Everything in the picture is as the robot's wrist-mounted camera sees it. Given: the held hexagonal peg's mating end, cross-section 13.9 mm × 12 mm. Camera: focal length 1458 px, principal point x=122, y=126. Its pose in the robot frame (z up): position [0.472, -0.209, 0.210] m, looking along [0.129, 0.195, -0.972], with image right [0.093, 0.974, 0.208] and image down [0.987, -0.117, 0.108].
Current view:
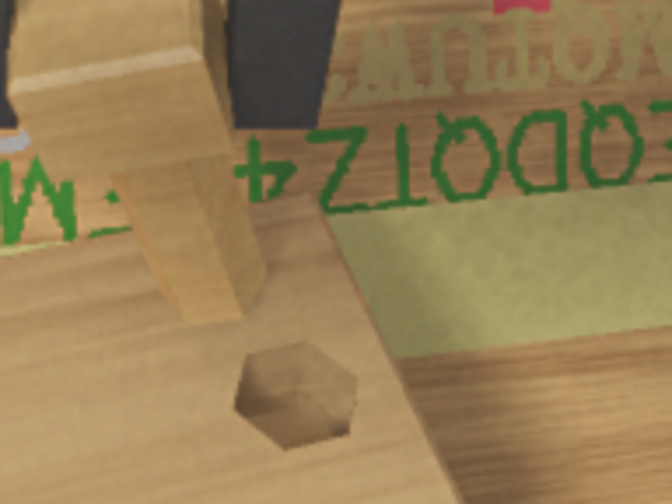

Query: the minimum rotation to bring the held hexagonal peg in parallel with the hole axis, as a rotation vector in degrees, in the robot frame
[-10, -1, -12]
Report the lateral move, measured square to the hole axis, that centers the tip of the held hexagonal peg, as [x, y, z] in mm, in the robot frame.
[10.5, 5.7, 13.4]
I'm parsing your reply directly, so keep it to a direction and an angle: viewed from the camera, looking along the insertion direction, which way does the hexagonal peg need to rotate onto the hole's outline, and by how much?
counterclockwise 16°
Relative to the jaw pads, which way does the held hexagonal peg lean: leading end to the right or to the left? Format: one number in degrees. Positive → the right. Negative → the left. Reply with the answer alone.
15
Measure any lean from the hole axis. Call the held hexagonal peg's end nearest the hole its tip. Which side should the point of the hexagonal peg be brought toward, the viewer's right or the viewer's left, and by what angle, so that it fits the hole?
The viewer's left, 14°
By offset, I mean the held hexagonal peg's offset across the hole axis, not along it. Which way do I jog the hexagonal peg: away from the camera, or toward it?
toward
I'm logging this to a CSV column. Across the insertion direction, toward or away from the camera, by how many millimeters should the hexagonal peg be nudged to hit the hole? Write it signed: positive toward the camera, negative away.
13.7
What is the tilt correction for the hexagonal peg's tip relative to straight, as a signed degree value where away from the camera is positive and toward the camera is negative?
-6°
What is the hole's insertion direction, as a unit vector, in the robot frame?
[0.77, 0.06, -0.63]
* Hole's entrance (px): x=296, y=393
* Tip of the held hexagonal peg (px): x=213, y=281
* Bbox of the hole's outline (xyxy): [233, 341, 357, 449]
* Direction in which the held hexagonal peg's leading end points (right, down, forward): [0.26, 0.61, 0.75]
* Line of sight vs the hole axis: 34°
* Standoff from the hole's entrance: 1.9 mm
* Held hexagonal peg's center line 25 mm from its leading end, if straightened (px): x=223, y=146
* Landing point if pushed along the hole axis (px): x=212, y=290
